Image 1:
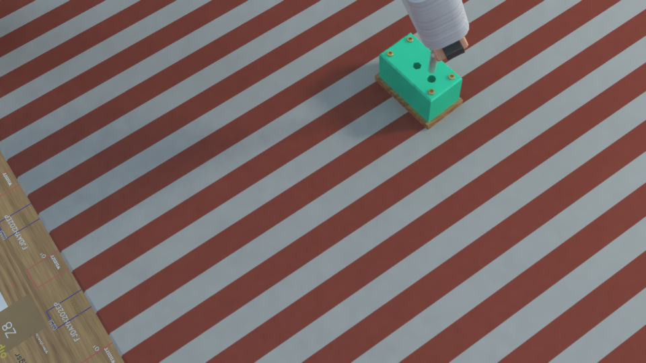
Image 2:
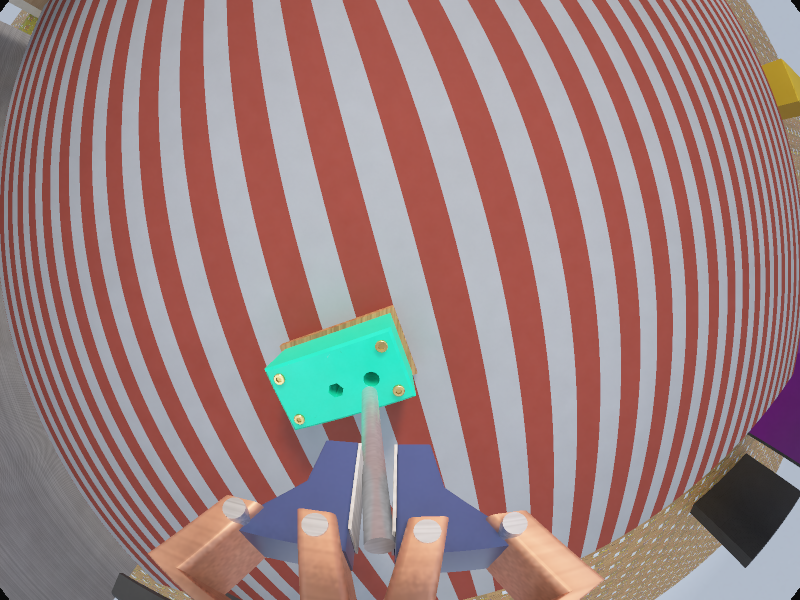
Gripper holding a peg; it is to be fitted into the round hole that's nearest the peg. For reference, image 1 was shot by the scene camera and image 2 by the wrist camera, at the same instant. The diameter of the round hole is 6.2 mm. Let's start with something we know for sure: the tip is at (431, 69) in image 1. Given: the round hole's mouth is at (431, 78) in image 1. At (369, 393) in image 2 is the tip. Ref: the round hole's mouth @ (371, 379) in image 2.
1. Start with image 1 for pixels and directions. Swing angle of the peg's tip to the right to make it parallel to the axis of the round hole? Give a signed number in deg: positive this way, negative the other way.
2

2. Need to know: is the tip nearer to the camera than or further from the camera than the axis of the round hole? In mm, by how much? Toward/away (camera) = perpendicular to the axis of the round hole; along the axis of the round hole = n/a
0.3 mm nearer

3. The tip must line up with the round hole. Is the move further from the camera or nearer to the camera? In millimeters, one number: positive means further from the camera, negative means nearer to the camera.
0.3

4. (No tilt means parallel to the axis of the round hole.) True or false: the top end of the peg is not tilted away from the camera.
True

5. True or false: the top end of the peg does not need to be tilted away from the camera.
False

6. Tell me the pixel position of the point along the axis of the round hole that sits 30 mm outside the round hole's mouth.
(434, 53)

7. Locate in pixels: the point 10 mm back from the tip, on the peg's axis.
(433, 62)

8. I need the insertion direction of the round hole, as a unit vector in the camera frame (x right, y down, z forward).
[0.05, 0.46, 0.89]

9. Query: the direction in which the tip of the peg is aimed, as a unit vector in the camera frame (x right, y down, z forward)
[0.03, 0.39, 0.92]

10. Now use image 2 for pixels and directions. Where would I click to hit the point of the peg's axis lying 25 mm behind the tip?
(371, 432)

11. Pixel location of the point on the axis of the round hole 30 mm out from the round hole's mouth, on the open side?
(365, 419)

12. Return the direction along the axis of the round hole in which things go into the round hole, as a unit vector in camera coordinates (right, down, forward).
[-0.03, -0.15, 0.99]

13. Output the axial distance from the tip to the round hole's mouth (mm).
11.2

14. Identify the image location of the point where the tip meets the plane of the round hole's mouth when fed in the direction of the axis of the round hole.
(371, 381)

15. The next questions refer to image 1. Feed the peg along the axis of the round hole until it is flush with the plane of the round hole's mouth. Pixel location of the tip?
(430, 79)
